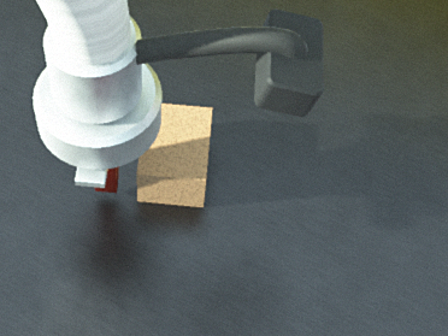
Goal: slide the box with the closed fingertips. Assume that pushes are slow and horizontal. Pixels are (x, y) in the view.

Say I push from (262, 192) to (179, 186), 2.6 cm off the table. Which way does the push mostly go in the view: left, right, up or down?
left

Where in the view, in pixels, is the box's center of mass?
(174, 154)

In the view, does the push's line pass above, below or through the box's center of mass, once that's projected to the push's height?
Below it

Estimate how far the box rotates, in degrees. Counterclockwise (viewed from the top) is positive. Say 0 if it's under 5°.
-29
